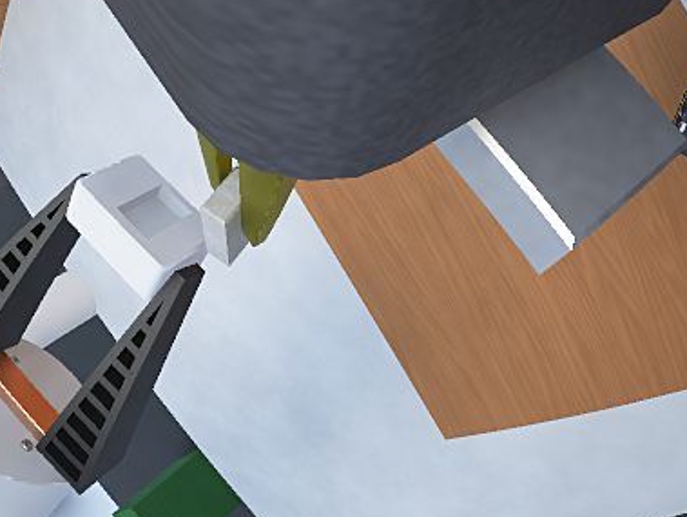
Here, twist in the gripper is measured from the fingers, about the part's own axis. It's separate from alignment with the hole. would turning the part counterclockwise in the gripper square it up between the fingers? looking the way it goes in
no

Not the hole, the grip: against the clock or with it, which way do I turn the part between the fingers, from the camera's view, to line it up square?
with

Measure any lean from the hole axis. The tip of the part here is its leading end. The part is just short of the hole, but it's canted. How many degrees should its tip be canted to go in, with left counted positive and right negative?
+16°

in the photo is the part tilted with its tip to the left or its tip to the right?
right

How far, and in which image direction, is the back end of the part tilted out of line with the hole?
16° to the left

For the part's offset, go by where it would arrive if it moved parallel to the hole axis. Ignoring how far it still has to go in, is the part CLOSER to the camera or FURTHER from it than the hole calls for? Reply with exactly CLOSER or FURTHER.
CLOSER

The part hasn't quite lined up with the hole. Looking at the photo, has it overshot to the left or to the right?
It has overshot to the right.

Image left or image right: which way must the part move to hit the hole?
Image left

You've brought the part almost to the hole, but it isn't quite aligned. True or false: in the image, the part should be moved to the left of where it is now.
True

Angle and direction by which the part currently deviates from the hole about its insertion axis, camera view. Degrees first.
6° counterclockwise

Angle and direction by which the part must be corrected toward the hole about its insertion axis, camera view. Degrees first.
6° clockwise

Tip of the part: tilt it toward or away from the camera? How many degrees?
Toward, 28°

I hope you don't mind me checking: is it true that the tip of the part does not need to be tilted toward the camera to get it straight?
No

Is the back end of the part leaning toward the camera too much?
Yes
